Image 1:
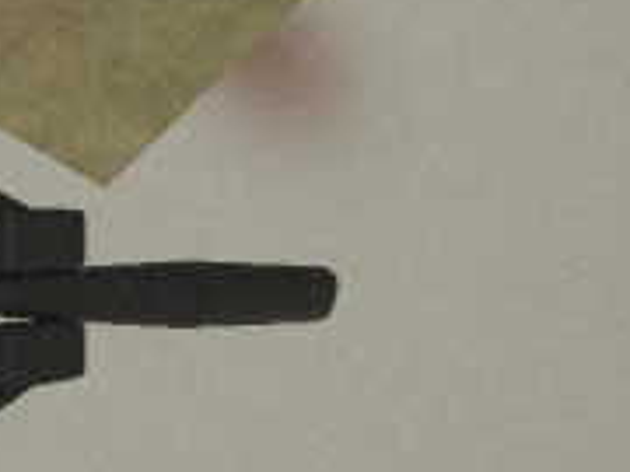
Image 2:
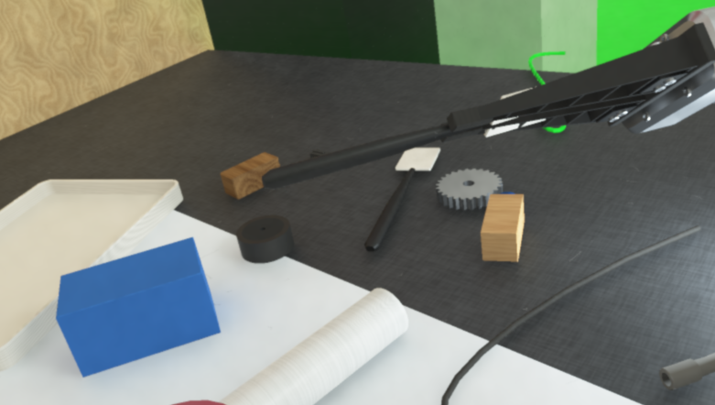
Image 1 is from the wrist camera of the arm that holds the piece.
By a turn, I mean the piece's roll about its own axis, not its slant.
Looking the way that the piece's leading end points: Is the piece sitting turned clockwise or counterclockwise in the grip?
clockwise
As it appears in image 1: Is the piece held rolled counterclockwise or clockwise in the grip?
clockwise
